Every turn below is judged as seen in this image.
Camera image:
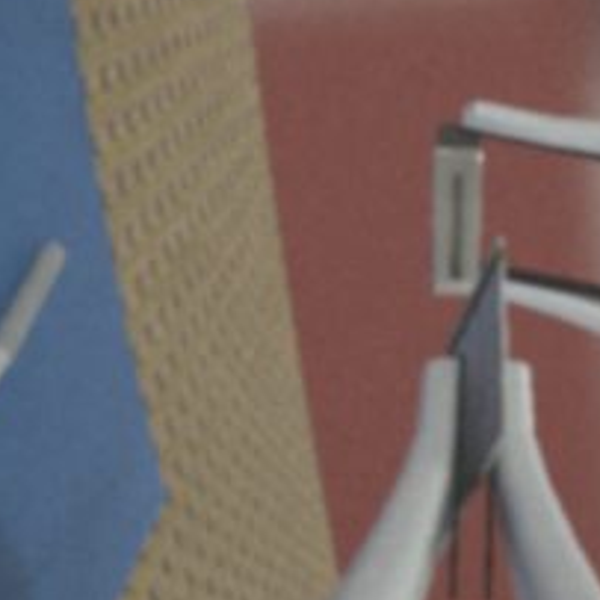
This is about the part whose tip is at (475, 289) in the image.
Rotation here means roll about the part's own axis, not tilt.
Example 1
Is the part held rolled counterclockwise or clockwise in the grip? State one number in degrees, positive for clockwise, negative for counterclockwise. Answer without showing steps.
22.5
